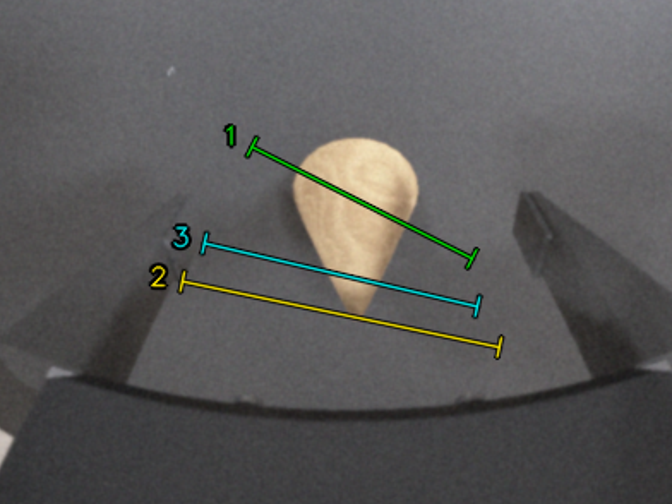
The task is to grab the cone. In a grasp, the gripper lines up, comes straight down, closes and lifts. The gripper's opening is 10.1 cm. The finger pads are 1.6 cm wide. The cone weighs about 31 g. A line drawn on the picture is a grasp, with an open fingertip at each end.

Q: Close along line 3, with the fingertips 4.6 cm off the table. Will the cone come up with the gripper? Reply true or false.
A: true
